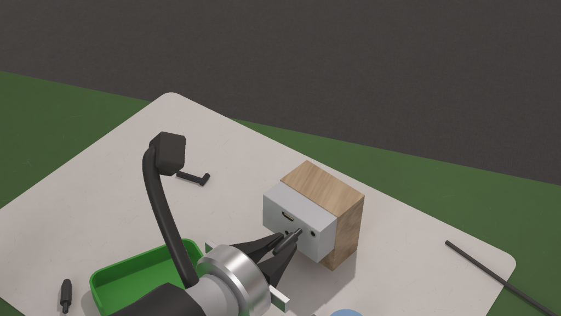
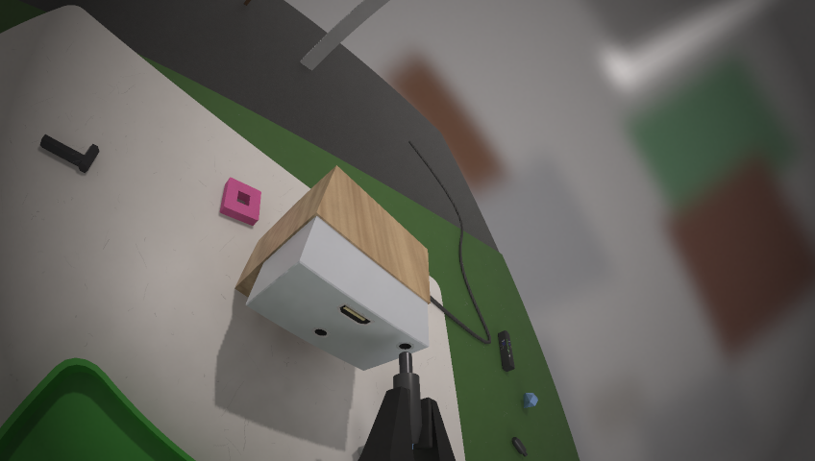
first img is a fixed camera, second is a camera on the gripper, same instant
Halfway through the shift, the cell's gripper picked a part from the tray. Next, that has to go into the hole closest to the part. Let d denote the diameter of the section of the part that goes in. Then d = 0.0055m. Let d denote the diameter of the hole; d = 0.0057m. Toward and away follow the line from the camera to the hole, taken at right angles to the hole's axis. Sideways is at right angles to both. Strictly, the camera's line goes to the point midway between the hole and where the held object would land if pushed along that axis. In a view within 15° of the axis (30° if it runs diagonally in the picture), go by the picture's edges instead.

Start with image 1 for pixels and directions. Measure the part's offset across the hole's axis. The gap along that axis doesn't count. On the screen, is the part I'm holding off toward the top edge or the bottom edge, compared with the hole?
top

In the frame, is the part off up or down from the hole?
up

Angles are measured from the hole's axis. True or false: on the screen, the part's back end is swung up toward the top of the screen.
False

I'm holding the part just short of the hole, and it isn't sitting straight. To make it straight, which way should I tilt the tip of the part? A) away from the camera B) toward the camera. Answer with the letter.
B

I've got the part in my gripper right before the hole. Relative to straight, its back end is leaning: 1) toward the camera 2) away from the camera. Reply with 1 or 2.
1
